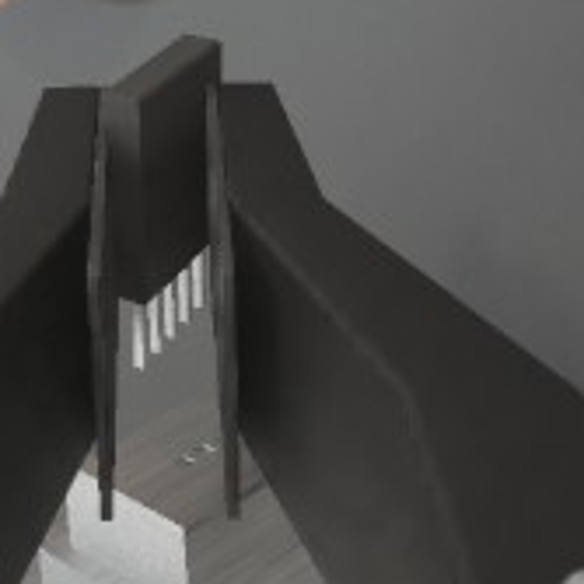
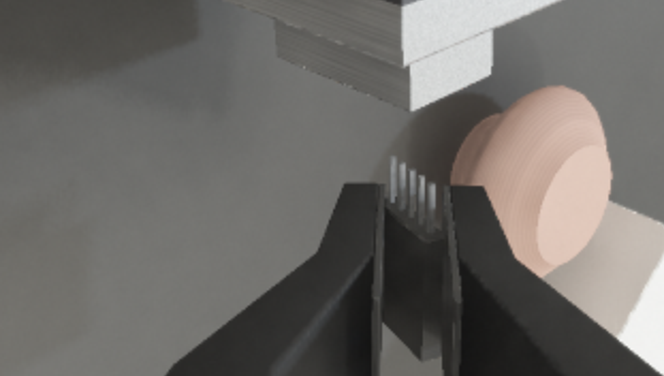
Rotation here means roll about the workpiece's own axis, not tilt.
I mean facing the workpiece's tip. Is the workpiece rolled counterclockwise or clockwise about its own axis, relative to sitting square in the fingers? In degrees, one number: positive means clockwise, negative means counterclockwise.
-30
